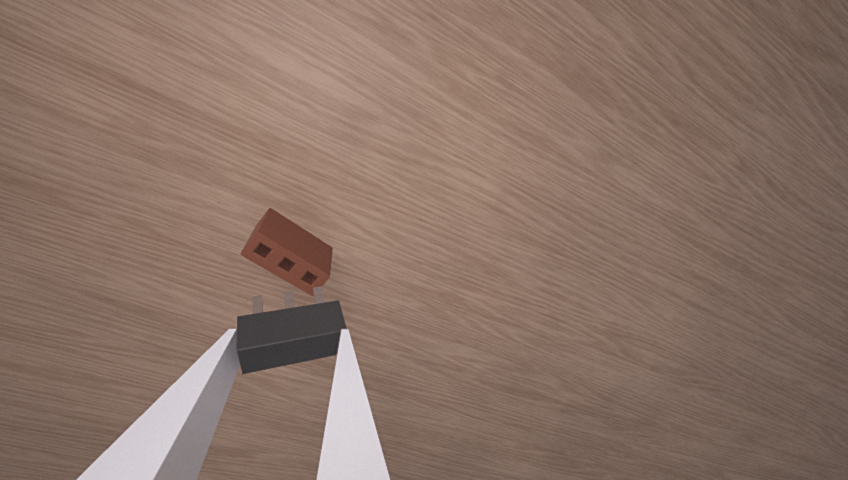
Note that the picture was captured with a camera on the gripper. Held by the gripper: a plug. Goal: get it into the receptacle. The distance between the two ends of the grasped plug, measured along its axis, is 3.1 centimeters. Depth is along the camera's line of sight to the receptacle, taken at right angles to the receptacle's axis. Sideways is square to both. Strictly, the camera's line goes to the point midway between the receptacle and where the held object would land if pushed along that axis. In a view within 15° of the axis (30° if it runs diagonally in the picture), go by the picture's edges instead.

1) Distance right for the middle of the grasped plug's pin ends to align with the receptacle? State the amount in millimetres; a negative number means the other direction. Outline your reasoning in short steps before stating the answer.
Leading end at (288, 294), receptacle at (286, 265)
Gap along the axis ≈ 16.5 mm
Pushed straight in, it lands at (293, 274)
Its miss has a component of 9.0 px right
Scale that way ≈ 2.3 px/mm
Offset = 9.0 / 2.3 = 3.9 mm
=> -3.9
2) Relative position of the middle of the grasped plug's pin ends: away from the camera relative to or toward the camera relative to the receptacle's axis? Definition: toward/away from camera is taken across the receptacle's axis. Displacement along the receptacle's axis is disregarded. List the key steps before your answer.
Leading end at (288, 294), receptacle at (286, 265)
Gap along the axis ≈ 16.5 mm
Pushed straight in, it lands at (293, 274)
Its miss has a component of 6.9 px away from the camera
Scale that way ≈ 1.92 px/mm
Offset = 6.9 / 1.92 = 3.6 mm
=> away
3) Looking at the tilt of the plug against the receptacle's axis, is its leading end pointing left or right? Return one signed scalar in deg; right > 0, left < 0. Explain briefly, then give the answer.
Leading end at (288, 294)
30 mm back along its center line: (295, 349)
If it were straight, that would be at (275, 341)
The difference has a component of 21.3 px right
At about 2.91 px/mm, that's 21.3 / 2.91 = 7.3 mm
Its tail end leans asin(7.3 / 30) = 14° that way, so its leading end points left
=> -14
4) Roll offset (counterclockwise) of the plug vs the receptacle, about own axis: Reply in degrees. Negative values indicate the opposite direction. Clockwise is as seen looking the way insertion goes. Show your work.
Across its leading end, its midline runs from (252, 299) to (321, 289)
Matched to the receptacle, that would run from (257, 283) to (315, 304)
So it's rolled about 37° counterclockwise
=> 37
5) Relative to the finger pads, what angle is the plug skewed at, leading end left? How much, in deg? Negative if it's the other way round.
16
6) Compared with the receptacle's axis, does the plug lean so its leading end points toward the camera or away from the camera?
toward
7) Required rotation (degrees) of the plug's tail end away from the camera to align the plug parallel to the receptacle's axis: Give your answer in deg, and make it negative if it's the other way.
-5
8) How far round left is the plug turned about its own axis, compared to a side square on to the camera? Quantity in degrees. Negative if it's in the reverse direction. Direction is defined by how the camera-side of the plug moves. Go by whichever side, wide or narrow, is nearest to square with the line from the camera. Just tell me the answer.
-1
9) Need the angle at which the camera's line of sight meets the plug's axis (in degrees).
42
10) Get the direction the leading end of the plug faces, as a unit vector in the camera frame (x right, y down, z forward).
[-0.33, -0.56, 0.76]
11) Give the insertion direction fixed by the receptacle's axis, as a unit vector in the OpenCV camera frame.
[-0.14, -0.43, 0.89]
